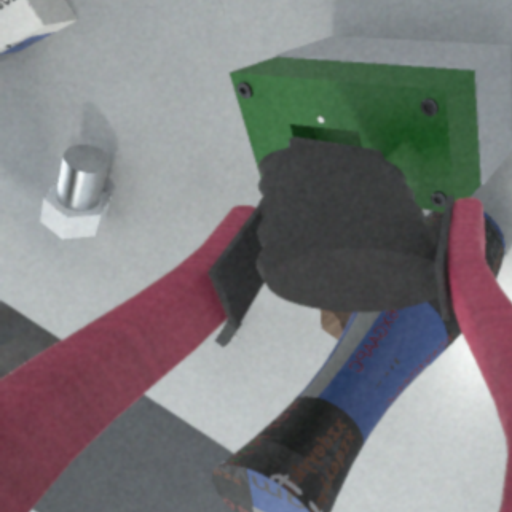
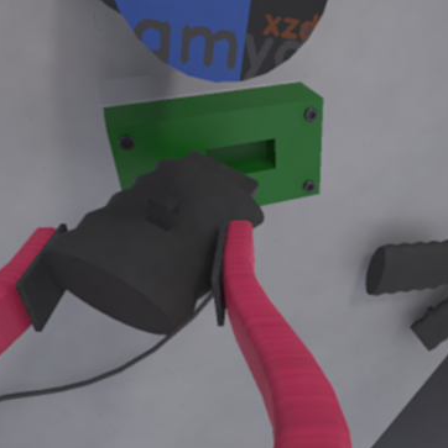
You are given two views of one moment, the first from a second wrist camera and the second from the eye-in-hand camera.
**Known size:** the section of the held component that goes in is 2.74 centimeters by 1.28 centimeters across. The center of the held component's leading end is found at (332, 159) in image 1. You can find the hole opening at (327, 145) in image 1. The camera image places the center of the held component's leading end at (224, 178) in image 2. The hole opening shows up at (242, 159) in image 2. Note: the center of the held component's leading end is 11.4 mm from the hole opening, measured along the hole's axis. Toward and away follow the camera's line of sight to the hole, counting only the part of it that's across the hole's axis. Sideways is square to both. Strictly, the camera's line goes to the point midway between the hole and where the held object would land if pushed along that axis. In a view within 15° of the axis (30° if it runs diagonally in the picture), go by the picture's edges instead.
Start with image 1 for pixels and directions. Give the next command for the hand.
Swing the held component's tail end 21° toward the top of the picture and 36° further from the camera, pivoting on its leading end. Twist it 20° anticlockwise, as seen from its tail end. Shift the held component 4.8 mm toward the top of the picture and 9.3 mm further from the camera. Then slide it straight in.
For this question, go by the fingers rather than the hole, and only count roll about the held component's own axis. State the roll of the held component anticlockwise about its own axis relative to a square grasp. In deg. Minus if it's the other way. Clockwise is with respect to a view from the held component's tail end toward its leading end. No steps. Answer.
-20
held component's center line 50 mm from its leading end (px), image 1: (354, 240)
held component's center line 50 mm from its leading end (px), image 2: (145, 255)
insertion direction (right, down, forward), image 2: [-0.34, -0.54, 0.77]
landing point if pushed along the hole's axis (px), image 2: (216, 166)
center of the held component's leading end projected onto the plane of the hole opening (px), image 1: (352, 146)
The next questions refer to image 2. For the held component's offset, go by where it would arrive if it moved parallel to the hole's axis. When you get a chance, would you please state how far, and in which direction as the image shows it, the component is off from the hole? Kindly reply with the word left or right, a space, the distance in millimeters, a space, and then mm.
left 10.4 mm
